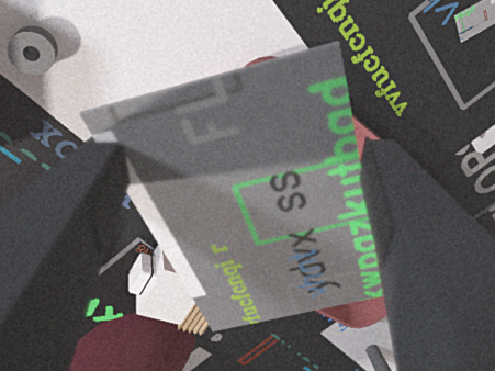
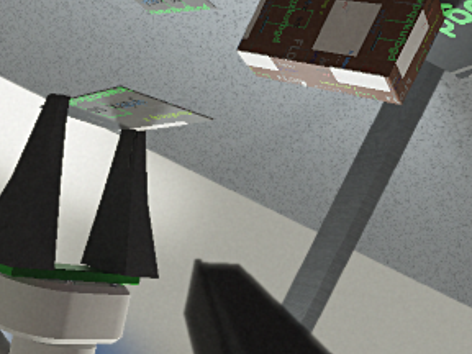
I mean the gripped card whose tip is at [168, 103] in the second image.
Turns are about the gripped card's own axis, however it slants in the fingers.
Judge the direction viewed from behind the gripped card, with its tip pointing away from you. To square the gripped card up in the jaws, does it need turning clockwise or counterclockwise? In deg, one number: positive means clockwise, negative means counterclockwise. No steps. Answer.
6

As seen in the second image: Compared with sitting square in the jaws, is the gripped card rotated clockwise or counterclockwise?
Clockwise

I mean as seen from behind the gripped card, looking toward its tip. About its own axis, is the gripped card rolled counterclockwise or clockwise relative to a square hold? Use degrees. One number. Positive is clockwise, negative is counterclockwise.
-6
